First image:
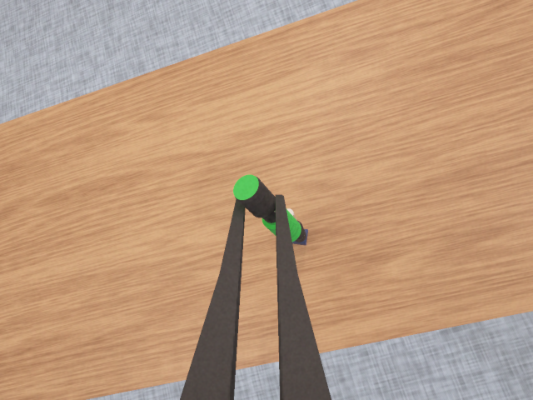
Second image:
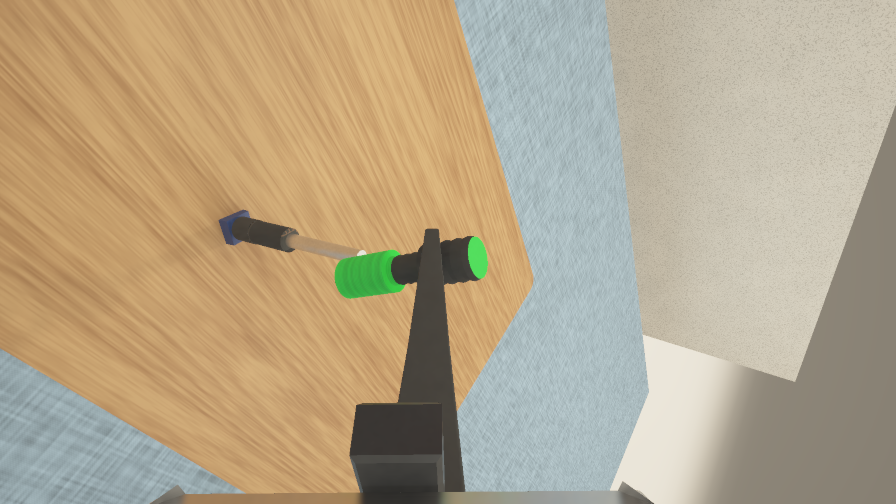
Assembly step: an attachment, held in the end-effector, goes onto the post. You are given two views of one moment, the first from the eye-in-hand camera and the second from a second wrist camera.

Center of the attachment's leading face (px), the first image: [289, 231]
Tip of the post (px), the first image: [288, 213]
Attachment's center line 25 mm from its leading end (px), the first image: [270, 212]
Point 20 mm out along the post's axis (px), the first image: [283, 203]
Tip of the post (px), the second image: [361, 257]
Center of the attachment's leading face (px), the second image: [348, 278]
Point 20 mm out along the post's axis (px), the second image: [406, 268]
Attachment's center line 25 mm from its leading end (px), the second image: [407, 269]
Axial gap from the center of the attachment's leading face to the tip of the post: 2.3 mm
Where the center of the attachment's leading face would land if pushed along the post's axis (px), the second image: [343, 277]
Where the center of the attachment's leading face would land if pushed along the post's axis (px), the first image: [289, 232]

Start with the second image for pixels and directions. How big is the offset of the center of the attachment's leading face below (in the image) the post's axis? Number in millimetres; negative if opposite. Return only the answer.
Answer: 8.3

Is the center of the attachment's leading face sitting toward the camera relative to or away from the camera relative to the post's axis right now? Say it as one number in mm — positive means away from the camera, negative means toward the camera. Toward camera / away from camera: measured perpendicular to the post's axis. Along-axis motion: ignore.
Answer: -7.0
